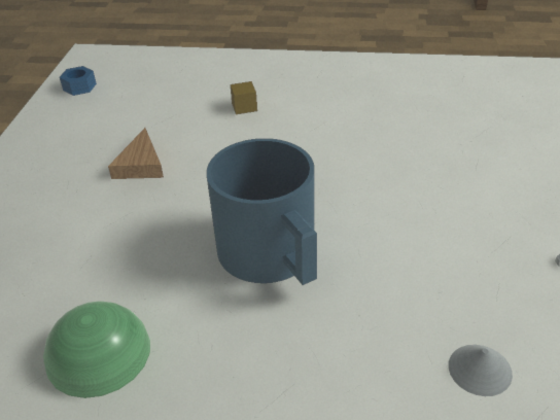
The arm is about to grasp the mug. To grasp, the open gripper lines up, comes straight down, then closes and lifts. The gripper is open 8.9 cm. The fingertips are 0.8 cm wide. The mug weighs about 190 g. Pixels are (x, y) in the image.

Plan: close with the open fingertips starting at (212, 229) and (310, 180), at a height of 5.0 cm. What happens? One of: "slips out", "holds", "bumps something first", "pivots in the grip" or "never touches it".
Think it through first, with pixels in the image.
Way in: clear.
The fingers overlap it by 2.9 cm from their tips.
Width at the pads: 7.6 cm
Once gripped, the pads press on it head-on.
Weight: about 190 g
Center of mass: (267, 220), 0.2 cm horizontally from the middle of where it's gripped
The pads can hold that.
Answer: holds
